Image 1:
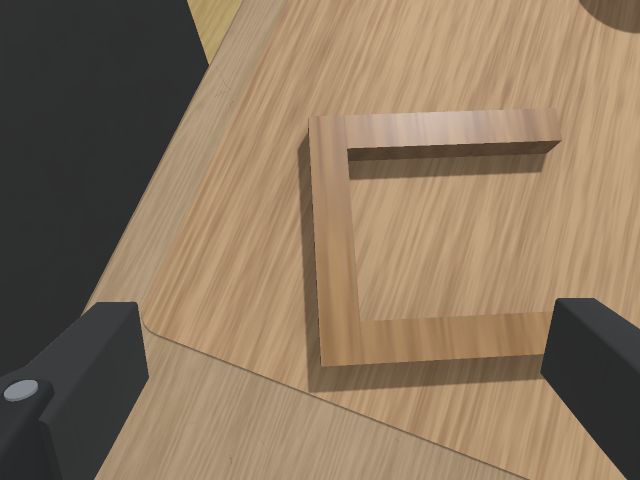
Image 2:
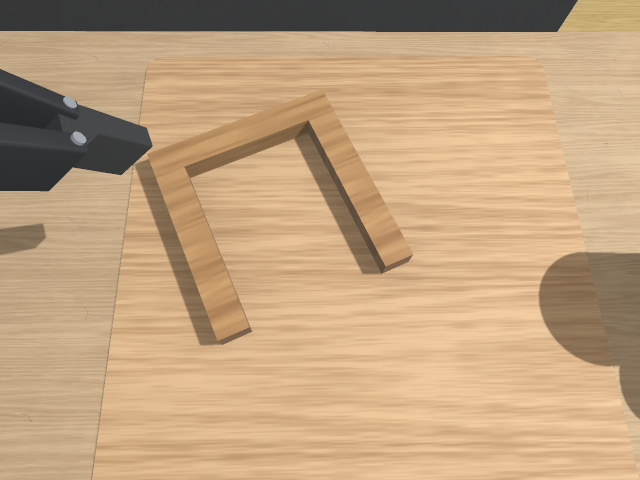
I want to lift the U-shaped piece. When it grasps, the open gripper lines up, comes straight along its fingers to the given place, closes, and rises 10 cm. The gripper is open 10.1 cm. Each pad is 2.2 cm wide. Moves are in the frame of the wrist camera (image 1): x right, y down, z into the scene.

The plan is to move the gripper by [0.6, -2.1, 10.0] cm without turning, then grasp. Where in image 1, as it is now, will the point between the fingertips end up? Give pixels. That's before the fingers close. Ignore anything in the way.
[347, 248]

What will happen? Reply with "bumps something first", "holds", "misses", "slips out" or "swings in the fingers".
holds
